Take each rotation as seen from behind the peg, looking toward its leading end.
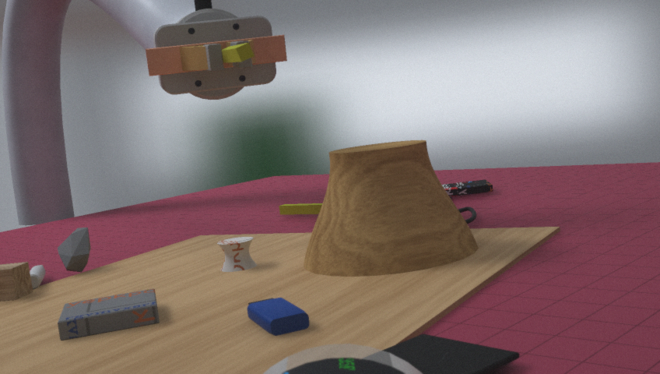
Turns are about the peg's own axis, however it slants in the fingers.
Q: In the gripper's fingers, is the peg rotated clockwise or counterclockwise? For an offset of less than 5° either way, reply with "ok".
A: Clockwise
